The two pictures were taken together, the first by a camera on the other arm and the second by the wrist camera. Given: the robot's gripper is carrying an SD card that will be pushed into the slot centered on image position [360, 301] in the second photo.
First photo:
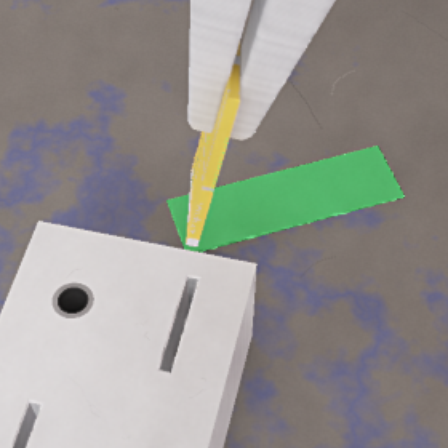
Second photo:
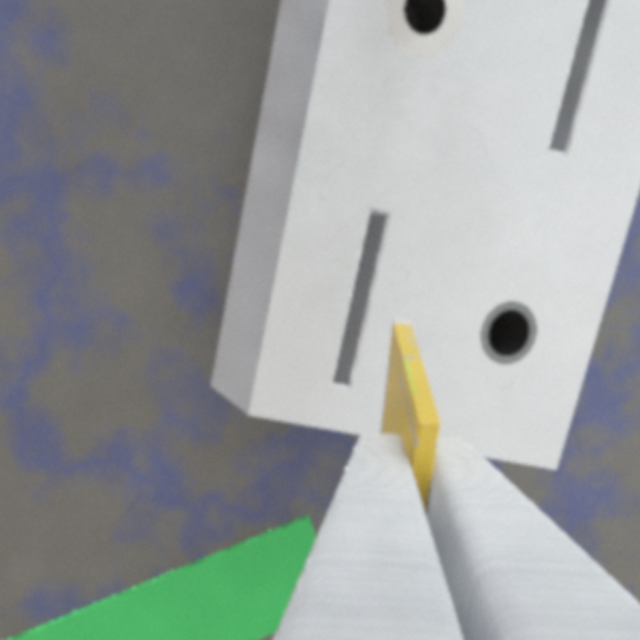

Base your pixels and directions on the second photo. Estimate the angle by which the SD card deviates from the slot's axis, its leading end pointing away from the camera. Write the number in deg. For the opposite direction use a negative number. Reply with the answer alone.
+9
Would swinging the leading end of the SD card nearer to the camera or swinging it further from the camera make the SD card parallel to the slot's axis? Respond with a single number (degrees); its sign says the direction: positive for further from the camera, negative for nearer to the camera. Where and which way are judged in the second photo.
-9
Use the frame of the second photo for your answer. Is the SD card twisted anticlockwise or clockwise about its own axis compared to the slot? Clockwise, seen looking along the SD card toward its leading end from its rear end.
Anticlockwise
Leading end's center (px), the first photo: [194, 206]
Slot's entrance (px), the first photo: [179, 322]
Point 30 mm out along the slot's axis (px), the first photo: [172, 240]
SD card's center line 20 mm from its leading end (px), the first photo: [218, 120]
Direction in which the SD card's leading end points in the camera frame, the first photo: [-0.23, 0.61, 0.76]
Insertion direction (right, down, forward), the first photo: [0.01, 0.43, 0.90]
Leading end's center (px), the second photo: [390, 411]
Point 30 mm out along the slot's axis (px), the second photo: [435, 316]
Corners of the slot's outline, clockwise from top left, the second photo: [371, 210], [388, 214], [349, 386], [333, 383]
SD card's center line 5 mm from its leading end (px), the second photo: [393, 427]
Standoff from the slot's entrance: 25 mm
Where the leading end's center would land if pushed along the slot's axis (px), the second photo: [335, 385]
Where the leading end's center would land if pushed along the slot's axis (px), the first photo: [196, 276]
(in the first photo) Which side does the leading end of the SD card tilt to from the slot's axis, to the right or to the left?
Left
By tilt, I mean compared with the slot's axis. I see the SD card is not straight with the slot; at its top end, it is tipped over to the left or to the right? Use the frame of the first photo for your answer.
It is tipped to the right.
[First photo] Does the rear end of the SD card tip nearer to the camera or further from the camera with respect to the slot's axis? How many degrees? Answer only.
12 degrees further
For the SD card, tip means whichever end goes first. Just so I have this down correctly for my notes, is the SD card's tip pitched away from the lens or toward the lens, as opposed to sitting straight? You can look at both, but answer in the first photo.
Toward
